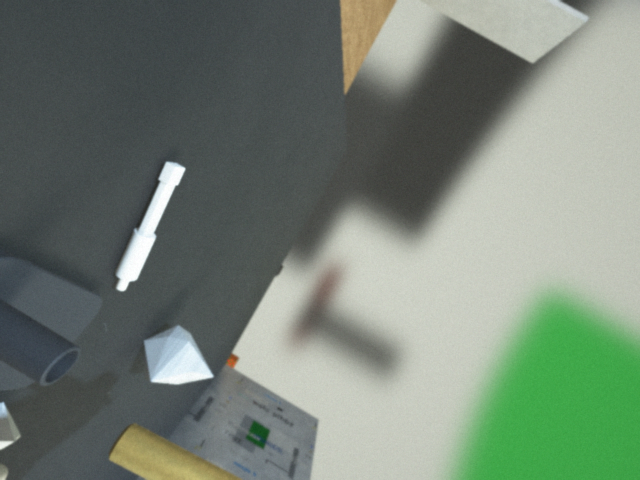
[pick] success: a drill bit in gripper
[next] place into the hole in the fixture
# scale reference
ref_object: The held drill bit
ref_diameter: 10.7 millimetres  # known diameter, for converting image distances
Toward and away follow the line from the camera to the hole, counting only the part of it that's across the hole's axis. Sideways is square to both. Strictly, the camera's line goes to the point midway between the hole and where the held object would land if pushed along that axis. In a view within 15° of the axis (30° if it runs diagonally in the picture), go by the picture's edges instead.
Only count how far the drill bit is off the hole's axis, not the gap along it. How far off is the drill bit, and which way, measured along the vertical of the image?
8.1 mm toward the bottom
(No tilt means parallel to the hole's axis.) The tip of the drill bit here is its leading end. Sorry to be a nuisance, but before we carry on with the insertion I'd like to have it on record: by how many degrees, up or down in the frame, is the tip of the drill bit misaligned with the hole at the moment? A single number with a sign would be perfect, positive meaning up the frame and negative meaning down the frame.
-3°
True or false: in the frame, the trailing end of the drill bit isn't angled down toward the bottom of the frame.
True
